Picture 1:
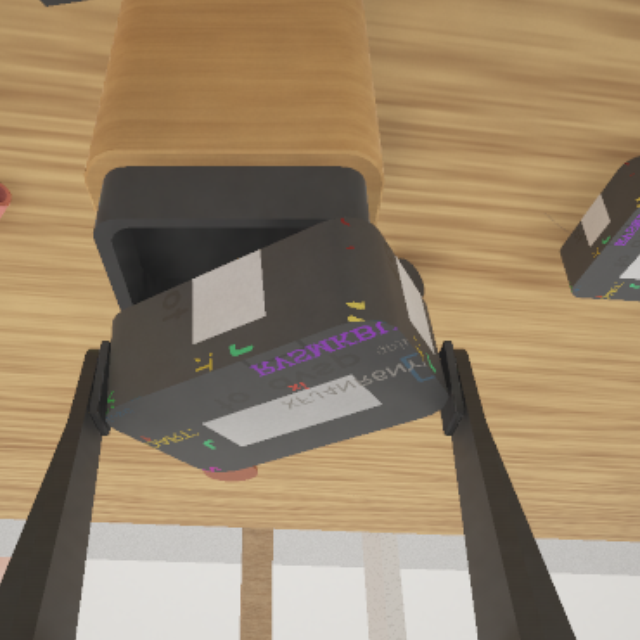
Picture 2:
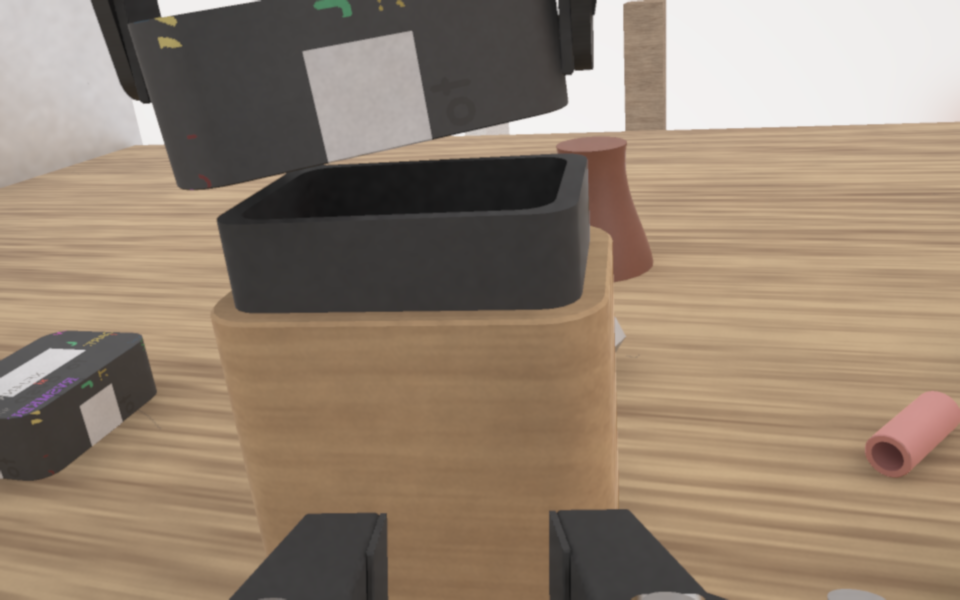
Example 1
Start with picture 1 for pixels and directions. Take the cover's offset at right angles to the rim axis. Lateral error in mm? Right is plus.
8.1 mm

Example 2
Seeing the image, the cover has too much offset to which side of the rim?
The right

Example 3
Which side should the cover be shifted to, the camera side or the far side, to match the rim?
The camera side, 2.3 mm.

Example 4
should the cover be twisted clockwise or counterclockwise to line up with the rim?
clockwise

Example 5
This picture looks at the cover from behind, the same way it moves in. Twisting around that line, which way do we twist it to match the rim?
Clockwise.

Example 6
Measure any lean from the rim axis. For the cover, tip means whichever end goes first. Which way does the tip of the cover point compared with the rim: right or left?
Left

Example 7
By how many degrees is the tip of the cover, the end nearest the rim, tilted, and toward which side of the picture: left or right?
4.4° to the left

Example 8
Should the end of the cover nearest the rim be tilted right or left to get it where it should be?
right

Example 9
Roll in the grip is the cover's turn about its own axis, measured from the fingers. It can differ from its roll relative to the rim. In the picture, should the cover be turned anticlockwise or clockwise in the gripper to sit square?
clockwise
